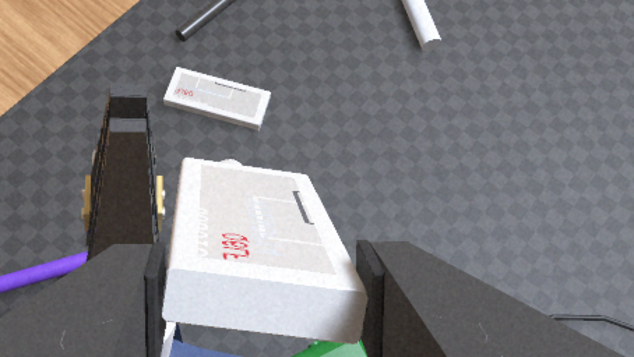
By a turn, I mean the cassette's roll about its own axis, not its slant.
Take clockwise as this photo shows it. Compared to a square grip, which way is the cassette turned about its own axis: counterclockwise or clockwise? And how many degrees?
clockwise, 9.0°
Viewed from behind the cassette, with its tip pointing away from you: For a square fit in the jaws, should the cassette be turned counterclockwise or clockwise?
counterclockwise
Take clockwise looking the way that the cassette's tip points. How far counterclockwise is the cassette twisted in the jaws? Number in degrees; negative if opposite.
-9.0
